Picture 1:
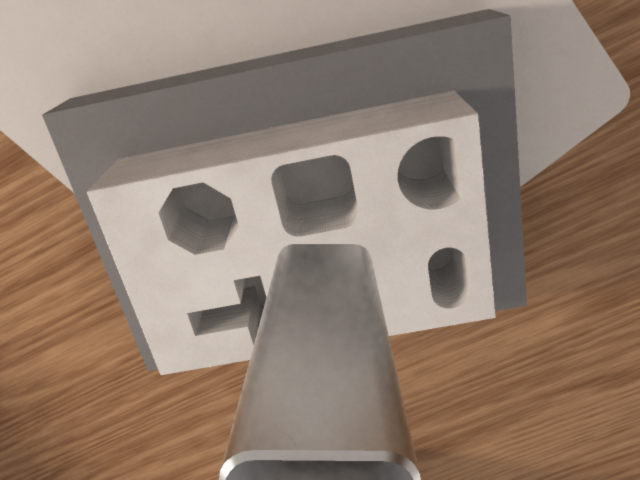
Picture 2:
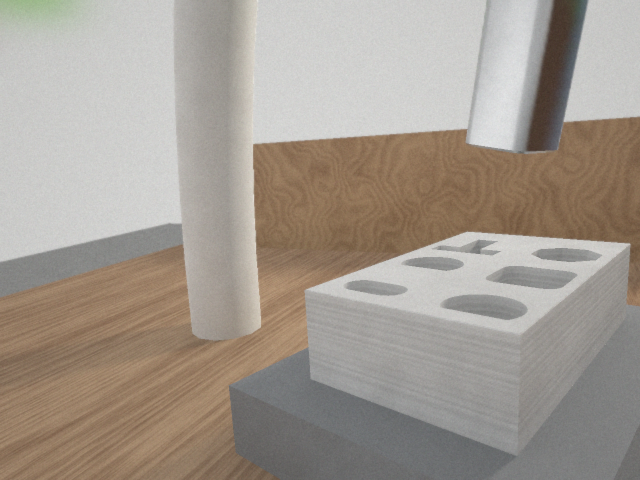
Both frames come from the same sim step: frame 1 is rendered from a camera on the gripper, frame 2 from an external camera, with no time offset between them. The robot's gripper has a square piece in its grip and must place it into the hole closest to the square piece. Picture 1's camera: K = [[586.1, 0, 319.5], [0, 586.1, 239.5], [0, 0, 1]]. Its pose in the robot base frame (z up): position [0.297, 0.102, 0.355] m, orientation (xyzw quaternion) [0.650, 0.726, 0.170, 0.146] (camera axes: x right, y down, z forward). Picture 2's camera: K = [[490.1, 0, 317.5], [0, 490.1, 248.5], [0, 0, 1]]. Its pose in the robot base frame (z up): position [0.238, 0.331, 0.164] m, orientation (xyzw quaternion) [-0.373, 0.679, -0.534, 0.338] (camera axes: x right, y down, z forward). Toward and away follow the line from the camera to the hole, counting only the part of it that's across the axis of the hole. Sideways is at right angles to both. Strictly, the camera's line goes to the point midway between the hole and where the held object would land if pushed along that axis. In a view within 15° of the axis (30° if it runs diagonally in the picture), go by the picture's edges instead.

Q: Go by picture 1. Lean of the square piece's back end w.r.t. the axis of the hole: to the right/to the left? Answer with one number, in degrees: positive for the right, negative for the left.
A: -1
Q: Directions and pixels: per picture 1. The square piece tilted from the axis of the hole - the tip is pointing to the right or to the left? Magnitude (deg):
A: right, 1°
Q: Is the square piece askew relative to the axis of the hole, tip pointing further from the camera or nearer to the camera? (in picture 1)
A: further
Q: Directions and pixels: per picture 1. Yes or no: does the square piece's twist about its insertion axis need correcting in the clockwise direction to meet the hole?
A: No
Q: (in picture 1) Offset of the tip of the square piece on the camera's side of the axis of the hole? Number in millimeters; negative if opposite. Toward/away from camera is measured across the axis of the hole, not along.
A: -11.2
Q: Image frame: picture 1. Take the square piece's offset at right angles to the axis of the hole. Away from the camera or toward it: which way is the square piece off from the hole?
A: away
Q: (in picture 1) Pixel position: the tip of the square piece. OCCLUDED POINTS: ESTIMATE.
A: (324, 287)
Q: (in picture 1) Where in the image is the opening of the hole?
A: (315, 197)
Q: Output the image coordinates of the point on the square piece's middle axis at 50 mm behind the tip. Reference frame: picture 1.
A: (323, 346)
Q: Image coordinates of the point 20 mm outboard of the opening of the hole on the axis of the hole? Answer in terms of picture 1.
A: (315, 213)
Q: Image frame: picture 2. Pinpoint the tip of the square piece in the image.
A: (510, 148)
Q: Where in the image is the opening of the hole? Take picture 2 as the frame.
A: (530, 276)
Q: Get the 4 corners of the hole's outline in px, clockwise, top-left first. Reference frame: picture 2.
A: (480, 280), (509, 264), (581, 272), (557, 290)
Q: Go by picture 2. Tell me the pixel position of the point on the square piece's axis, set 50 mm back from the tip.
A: (529, 42)
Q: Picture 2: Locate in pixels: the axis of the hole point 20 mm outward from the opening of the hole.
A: (531, 239)
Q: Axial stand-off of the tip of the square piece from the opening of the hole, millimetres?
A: 66.5 mm
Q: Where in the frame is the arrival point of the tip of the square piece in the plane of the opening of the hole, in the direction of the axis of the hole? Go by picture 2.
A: (508, 274)
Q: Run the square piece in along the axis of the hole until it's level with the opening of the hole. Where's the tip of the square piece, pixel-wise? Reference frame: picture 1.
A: (322, 218)
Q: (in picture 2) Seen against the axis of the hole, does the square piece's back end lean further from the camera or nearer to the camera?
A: nearer
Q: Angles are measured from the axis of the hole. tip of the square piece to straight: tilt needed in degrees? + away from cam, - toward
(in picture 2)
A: -4°
